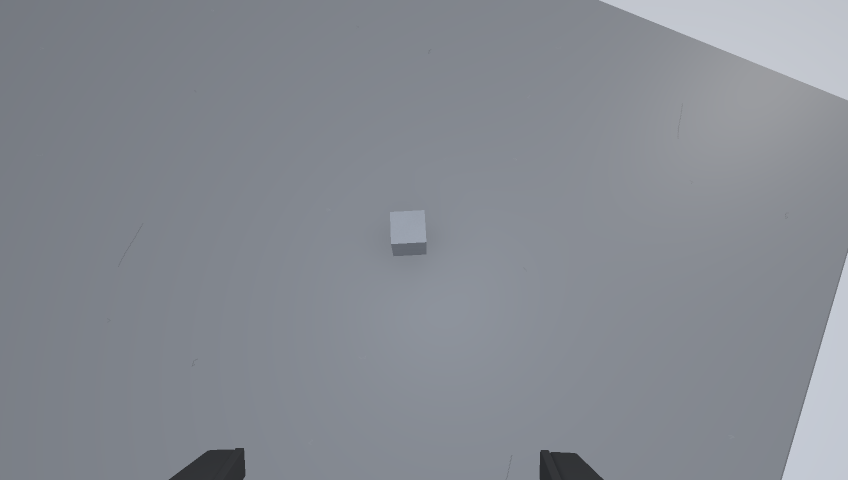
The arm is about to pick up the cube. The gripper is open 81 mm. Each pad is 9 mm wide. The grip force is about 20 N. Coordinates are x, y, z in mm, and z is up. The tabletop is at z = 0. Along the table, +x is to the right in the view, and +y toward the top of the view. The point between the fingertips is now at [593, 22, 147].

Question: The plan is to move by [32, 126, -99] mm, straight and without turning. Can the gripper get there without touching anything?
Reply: Yes.

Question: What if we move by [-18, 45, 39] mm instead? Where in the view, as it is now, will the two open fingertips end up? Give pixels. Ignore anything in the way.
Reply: [139, 263] and [481, 264]

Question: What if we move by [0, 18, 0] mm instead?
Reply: [254, 392] and [533, 394]

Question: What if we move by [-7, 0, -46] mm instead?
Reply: [271, 454] and [494, 456]

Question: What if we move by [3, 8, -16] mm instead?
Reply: [274, 429] and [534, 431]

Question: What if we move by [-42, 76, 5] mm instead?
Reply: [144, 206] and [392, 207]

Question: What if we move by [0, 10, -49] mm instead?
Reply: [294, 424] and [509, 425]

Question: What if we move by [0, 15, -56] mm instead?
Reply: [300, 413] and [505, 414]

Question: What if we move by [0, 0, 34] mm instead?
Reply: [188, 469] and [574, 473]
